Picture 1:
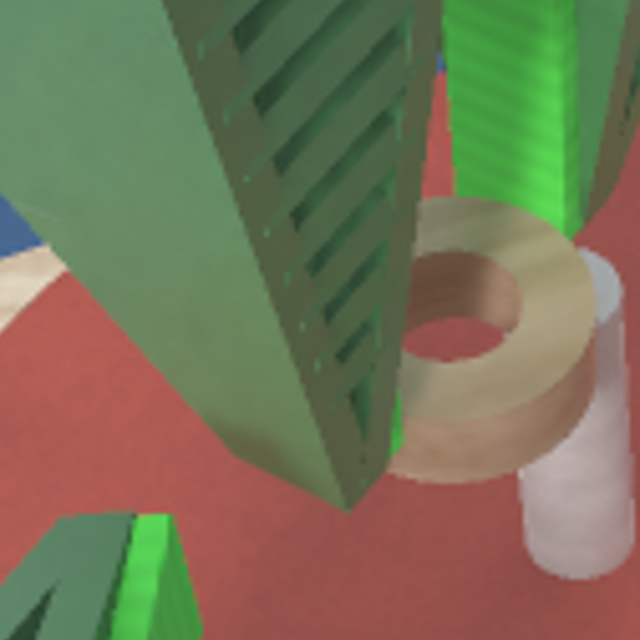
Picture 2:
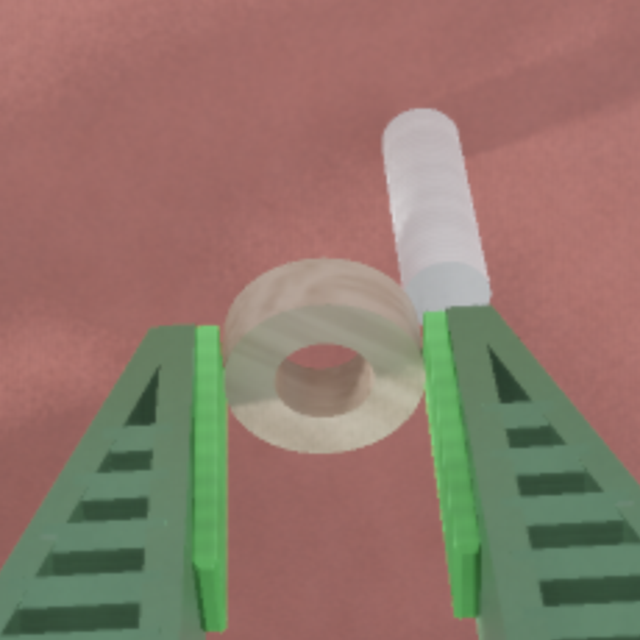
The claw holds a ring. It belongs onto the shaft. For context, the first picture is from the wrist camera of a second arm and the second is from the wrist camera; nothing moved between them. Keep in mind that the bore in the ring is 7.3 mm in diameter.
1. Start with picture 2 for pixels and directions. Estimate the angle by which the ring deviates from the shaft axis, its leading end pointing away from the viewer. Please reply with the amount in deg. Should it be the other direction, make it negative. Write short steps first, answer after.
If it were straight, the ring would be seen about 38° from end-on
It's seen about 41° from end-on
Its tail end leans 41 - 38 = 3° away from the viewer, so its leading end points toward the viewer
=> -3

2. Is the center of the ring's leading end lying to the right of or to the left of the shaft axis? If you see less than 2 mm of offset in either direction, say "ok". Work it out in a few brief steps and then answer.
Leading end at (320, 332), shaft at (447, 296)
Gap along the axis ≈ 3.4 mm
Pushed straight on, it lands at (318, 305)
Its miss has a component of 128.6 px to the left
Scale that way ≈ 13.07 px/mm
Offset = 128.6 / 13.07 = 9.8 mm
=> Left
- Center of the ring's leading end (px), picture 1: (455, 372)
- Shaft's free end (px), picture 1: (560, 291)
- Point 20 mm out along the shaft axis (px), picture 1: (539, 25)
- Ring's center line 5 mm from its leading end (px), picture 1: (450, 311)
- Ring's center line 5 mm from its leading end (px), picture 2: (323, 376)
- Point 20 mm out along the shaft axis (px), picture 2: (478, 473)
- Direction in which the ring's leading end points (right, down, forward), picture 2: [0.01, -0.64, 0.77]
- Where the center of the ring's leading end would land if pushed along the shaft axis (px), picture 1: (460, 412)

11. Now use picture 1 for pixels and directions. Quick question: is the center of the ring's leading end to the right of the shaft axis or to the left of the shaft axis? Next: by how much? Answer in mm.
6.0 mm left

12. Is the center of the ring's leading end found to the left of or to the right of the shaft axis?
Left
